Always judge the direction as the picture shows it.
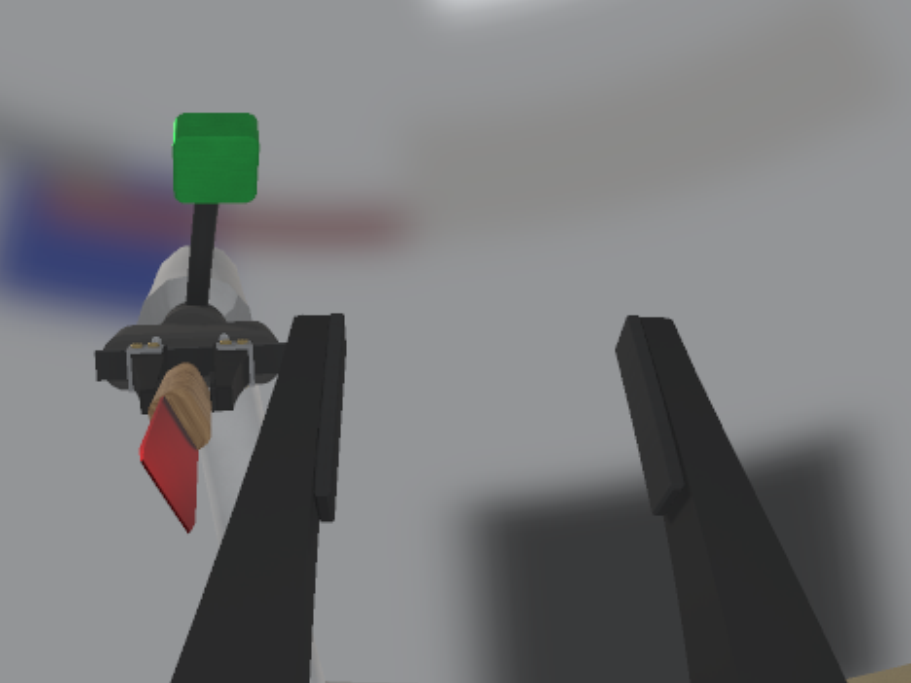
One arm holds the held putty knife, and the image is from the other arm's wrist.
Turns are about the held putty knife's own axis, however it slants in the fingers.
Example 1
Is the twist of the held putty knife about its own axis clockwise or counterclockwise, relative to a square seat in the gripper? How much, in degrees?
27° counterclockwise
